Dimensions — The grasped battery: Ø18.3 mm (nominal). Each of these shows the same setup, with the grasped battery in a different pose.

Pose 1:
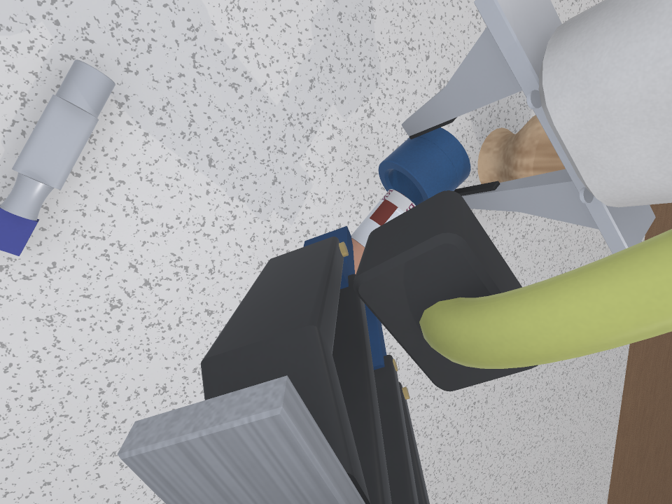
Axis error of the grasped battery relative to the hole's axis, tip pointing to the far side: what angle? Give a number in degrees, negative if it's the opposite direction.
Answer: -11

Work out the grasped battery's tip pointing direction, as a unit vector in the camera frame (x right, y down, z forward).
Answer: [0.64, -0.77, 0.03]

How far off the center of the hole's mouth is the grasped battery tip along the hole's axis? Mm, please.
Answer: 4.3 mm

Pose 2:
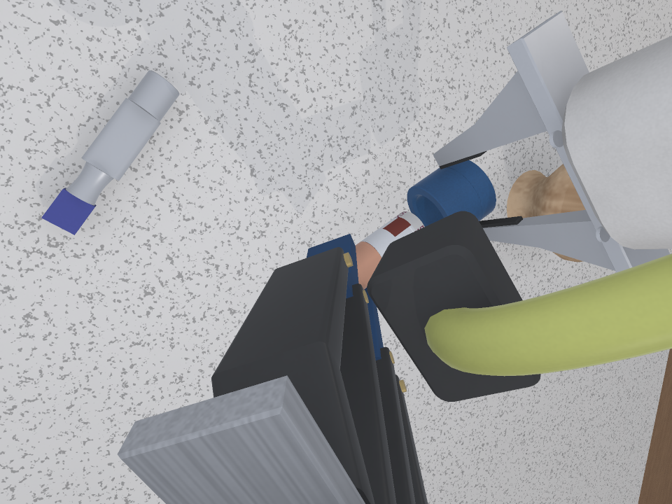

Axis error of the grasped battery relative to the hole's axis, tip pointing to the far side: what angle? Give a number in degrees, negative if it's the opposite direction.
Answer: 11

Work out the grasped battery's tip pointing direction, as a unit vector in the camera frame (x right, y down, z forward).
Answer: [0.75, -0.53, 0.39]

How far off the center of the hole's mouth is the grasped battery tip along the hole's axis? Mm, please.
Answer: 7.3 mm
